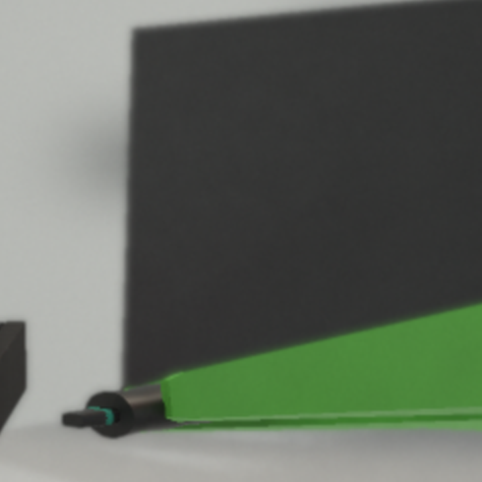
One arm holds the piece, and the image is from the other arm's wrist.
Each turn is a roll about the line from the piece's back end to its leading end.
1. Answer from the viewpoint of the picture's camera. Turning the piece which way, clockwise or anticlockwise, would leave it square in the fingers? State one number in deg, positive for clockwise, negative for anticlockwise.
-11
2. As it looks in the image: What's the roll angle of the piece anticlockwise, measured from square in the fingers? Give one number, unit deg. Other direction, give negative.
-11
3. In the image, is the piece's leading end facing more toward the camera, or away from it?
Toward
